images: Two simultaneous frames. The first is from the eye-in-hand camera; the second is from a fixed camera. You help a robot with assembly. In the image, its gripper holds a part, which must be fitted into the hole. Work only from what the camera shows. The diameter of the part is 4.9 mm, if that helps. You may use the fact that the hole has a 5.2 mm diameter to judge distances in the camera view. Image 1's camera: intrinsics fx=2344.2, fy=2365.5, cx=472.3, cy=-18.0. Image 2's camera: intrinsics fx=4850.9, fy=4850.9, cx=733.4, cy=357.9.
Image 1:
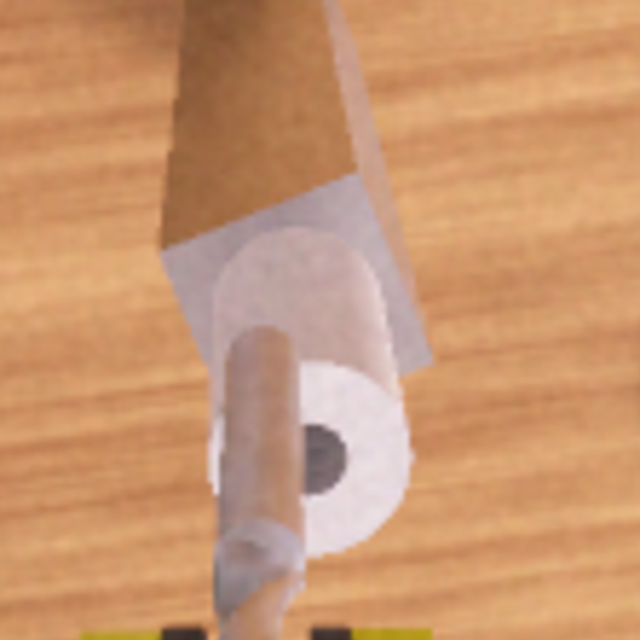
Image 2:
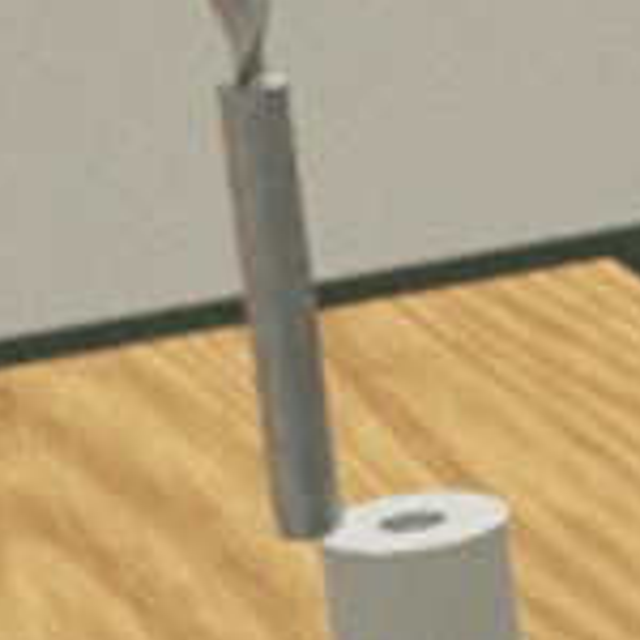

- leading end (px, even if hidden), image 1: (263, 359)
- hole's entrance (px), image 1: (310, 459)
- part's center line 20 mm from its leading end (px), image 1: (261, 473)
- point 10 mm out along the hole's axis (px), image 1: (315, 518)
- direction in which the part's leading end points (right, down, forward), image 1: [-0.08, -0.17, 0.98]
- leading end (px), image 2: (310, 533)
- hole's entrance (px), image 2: (411, 521)
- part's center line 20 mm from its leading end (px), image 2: (274, 260)
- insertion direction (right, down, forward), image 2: [0.10, 0.96, 0.26]
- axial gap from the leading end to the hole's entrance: 1 mm
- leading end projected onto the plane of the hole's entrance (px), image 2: (312, 550)
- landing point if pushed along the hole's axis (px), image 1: (262, 352)
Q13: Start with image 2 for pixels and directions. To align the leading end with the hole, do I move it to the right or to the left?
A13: right
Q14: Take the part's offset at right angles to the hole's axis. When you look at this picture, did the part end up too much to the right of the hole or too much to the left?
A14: left
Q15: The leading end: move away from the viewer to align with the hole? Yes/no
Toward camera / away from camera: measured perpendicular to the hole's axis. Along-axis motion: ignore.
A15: yes
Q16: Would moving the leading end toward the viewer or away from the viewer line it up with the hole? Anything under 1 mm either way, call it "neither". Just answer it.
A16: away
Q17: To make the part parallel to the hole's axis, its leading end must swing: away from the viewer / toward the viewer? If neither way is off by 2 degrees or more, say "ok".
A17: ok
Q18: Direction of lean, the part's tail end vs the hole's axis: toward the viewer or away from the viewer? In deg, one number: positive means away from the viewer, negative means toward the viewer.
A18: -1.0
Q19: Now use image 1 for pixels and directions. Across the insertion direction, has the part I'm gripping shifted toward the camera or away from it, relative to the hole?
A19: It has shifted toward the camera.
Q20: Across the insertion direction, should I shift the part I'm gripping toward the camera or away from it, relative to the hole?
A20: I should shift it away from the camera.
